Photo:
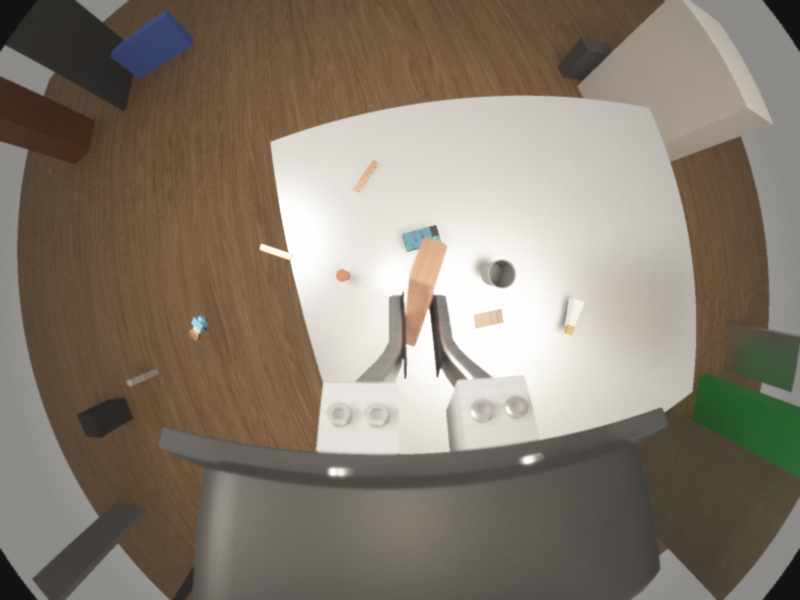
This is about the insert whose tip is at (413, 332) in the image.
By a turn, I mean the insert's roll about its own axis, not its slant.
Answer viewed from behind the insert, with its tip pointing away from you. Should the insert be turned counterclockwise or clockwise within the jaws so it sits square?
Counterclockwise

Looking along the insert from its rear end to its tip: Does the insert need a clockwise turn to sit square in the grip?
No

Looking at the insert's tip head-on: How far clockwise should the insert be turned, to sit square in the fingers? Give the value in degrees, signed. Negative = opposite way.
22
